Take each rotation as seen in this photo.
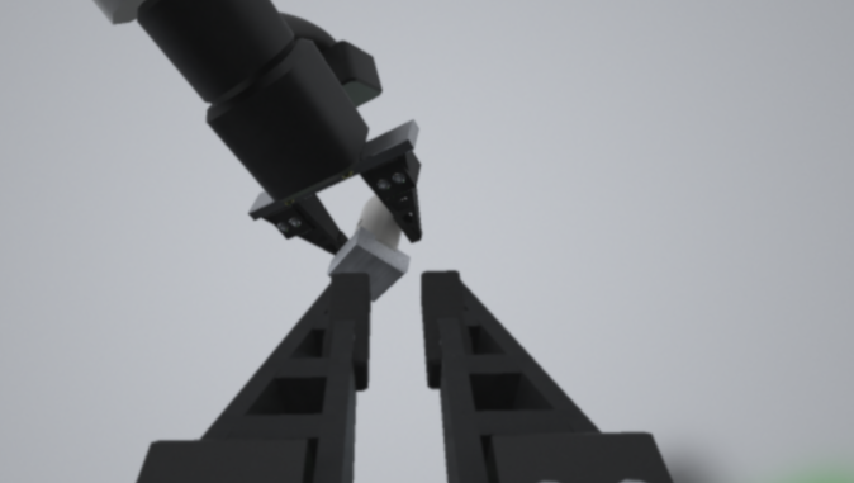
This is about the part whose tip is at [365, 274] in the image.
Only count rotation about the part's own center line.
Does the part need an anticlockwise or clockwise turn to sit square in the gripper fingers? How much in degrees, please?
Clockwise, 25°
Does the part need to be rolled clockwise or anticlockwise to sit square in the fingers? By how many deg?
Clockwise, 25°
